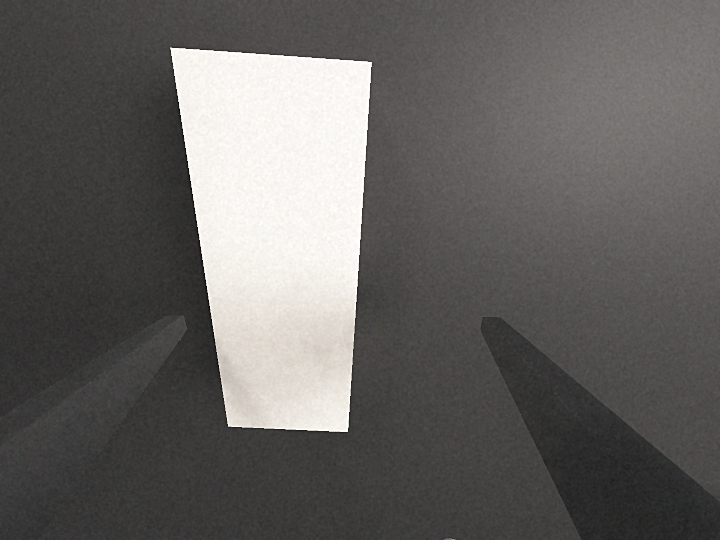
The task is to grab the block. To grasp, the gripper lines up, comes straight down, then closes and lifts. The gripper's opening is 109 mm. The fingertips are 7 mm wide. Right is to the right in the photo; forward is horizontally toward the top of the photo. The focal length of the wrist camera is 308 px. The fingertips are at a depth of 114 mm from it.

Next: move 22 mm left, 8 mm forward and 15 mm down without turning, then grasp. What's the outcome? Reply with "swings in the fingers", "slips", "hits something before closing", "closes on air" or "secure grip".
secure grip

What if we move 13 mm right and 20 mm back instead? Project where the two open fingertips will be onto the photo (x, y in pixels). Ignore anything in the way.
(230, 364) and (507, 366)

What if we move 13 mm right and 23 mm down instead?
(242, 292) and (491, 293)

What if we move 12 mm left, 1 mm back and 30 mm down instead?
(194, 287) and (431, 288)

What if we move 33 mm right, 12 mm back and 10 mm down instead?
(285, 333) and (548, 334)
